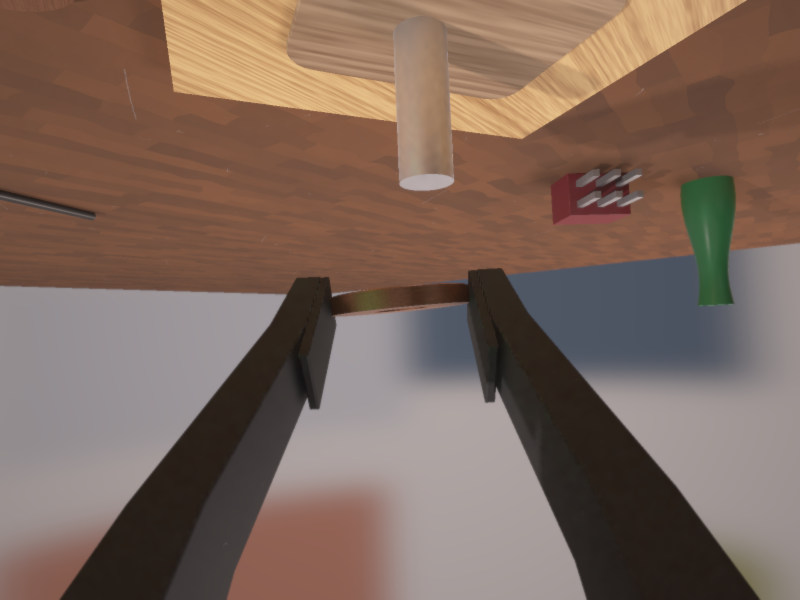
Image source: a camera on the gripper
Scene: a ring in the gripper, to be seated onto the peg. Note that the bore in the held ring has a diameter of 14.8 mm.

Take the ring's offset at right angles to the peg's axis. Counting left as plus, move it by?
-9 mm
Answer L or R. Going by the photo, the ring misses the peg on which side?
L
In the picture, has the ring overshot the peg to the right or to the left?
It has overshot to the left.
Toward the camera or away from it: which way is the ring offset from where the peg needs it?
Away
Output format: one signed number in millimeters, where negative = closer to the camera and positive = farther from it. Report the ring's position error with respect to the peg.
13
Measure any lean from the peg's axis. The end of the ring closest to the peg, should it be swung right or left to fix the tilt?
It should be swung right.
